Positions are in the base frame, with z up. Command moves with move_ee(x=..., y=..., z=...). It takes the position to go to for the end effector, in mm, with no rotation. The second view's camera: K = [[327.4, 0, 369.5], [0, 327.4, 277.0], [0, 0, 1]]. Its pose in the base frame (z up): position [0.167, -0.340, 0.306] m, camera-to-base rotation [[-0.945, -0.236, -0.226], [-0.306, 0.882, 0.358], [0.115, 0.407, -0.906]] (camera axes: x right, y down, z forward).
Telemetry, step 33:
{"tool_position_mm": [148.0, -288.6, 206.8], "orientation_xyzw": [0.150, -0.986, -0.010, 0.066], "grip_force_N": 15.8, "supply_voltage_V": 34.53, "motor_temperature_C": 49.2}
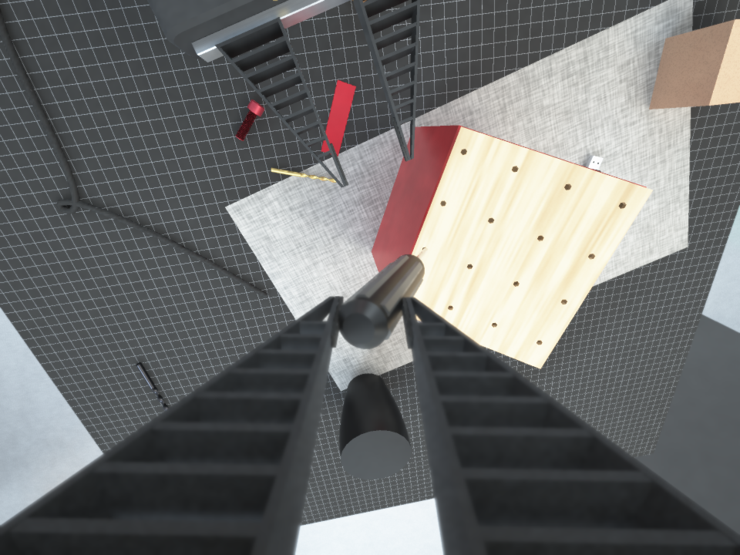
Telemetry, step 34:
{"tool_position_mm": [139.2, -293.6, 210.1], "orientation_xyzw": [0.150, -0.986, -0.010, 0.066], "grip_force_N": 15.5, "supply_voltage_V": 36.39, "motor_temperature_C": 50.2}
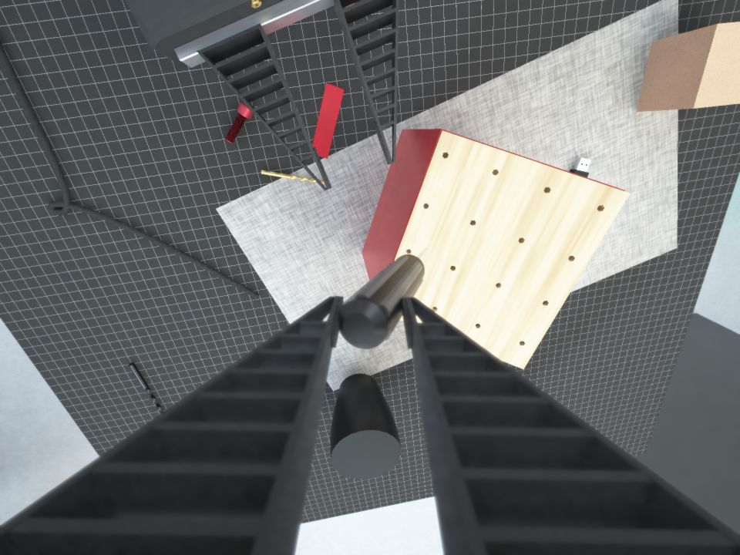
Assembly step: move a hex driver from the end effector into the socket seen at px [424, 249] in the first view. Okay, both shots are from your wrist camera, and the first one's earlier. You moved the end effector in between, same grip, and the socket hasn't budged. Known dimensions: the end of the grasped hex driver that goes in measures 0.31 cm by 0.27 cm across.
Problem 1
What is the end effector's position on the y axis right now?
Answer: -293.6
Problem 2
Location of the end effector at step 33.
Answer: [148.0, -288.6, 206.8]
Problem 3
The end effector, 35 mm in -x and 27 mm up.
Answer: move_ee(x=104.2, y=-293.6, z=237.1)
